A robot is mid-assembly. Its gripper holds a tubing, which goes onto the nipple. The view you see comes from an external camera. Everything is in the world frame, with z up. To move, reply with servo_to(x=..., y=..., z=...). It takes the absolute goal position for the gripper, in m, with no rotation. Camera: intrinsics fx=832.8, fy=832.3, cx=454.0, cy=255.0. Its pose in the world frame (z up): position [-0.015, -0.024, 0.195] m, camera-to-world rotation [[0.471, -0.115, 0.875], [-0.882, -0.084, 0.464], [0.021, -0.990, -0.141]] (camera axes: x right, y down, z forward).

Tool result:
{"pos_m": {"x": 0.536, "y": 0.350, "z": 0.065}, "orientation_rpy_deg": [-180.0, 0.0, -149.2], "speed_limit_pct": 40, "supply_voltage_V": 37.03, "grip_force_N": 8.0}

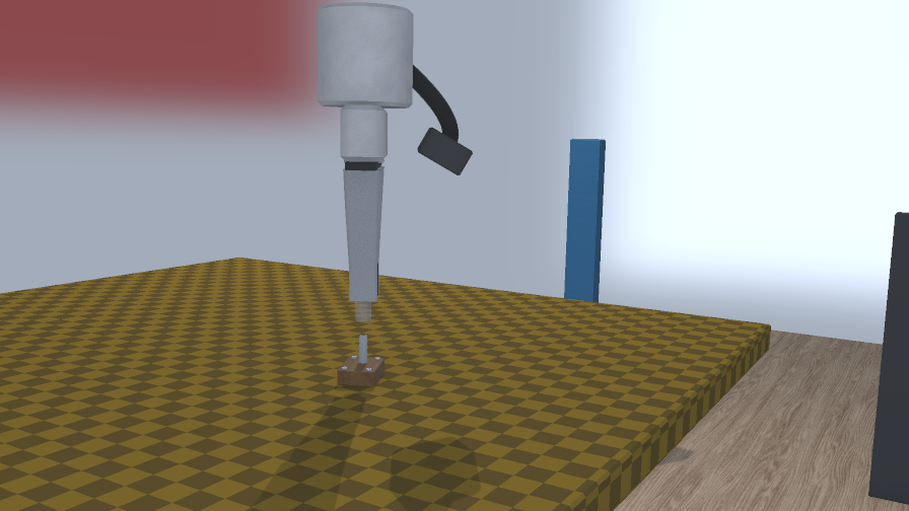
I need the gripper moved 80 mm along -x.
servo_to(x=0.456, y=0.350, z=0.065)
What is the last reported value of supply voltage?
37.03 V
